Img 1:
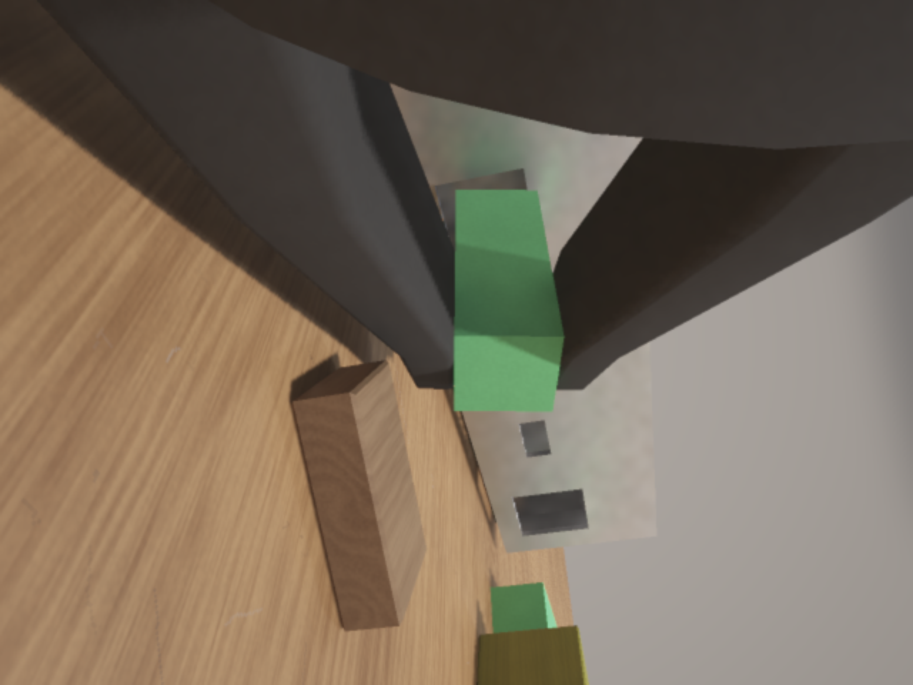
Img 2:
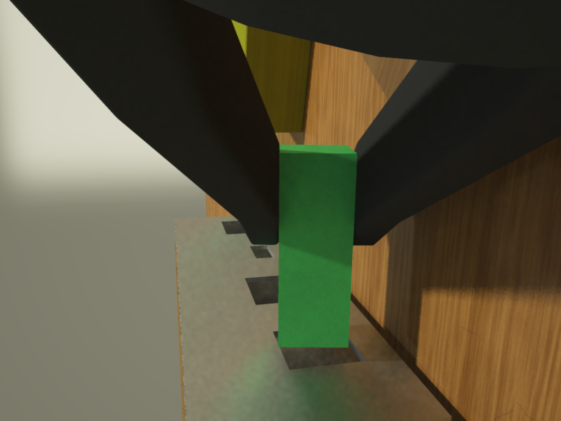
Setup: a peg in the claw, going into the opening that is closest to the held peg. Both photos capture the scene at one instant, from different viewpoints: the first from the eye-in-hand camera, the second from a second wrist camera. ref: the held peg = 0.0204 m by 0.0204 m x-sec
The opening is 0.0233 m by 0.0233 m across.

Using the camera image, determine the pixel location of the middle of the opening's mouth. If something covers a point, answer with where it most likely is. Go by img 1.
(487, 216)
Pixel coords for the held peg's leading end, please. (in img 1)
(494, 225)
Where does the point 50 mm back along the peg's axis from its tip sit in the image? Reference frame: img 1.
(504, 353)
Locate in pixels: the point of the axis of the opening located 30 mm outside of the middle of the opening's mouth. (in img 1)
(491, 282)
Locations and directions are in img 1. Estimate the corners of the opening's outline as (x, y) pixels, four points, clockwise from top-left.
(434, 185), (523, 168), (536, 244), (454, 259)
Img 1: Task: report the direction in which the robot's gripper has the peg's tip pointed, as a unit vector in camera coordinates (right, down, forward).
[0.00, -0.66, 0.75]
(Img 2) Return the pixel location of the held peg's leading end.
(311, 330)
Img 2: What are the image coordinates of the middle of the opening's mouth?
(316, 345)
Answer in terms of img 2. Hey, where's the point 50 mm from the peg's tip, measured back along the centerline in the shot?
(315, 171)
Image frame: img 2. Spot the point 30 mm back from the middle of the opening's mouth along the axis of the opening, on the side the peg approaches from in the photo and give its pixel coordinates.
(319, 254)
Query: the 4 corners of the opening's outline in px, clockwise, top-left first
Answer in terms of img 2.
(272, 331), (339, 324), (365, 360), (289, 369)
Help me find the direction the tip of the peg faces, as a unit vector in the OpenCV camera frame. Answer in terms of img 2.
[-0.01, 0.97, 0.24]
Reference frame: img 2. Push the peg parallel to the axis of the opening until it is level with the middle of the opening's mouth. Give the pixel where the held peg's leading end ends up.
(310, 345)
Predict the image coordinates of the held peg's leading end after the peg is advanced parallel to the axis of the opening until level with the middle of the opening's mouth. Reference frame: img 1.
(494, 214)
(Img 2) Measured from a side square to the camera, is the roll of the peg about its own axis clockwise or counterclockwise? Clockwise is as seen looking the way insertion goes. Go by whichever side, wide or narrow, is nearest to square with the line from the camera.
Counterclockwise
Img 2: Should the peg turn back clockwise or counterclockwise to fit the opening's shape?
counterclockwise
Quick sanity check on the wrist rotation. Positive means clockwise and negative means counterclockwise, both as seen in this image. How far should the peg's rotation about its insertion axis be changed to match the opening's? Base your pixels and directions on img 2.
-13°
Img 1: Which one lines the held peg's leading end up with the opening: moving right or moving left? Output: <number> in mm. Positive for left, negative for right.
1.9
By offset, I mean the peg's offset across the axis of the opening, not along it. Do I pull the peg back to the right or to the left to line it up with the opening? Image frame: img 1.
left
